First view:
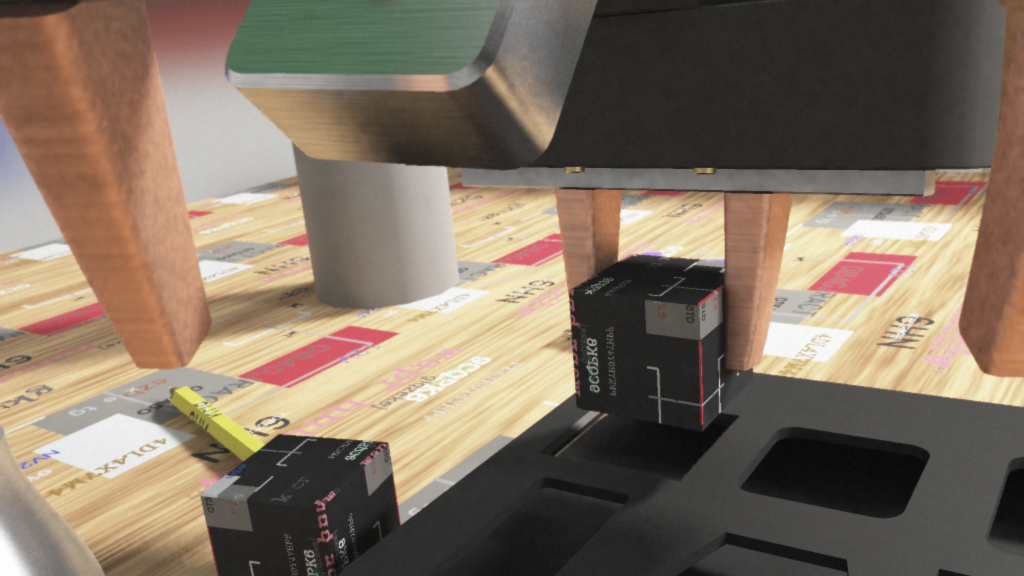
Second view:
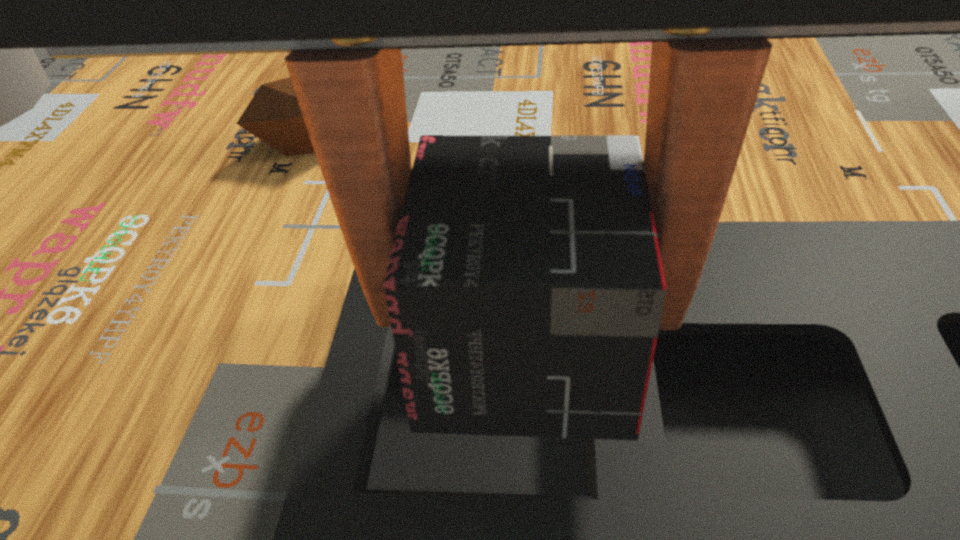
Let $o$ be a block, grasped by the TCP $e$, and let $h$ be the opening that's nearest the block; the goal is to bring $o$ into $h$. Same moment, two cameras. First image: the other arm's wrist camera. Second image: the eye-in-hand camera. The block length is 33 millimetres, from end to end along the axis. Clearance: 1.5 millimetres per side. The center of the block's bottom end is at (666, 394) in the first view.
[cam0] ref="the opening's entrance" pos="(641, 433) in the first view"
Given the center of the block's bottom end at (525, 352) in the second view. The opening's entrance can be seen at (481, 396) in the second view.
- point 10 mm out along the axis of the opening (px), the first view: (639, 400)
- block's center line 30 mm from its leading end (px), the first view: (662, 285)
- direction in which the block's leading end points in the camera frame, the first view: [0.08, 0.95, 0.30]
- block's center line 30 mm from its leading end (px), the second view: (525, 213)
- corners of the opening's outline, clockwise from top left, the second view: (397, 321), (579, 323), (588, 491), (362, 484)
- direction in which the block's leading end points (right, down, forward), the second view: [0.04, 0.74, 0.67]
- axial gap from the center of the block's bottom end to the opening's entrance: 13.2 mm
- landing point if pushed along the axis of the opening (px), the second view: (526, 399)
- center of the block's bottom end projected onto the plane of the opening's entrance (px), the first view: (668, 439)
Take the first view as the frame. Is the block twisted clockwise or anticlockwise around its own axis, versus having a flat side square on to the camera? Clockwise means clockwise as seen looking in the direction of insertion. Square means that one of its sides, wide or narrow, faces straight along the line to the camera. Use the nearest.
clockwise
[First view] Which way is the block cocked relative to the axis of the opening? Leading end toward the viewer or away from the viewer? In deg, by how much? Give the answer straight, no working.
away, 0.5 deg
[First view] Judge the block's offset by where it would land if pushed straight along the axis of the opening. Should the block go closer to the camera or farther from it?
Farther
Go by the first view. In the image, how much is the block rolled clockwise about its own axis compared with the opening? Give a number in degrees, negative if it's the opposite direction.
0.1
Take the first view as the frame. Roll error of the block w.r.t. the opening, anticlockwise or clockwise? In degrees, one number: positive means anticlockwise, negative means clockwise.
-0.1
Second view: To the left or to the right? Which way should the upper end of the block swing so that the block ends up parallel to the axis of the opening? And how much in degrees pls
left, 1.1 deg
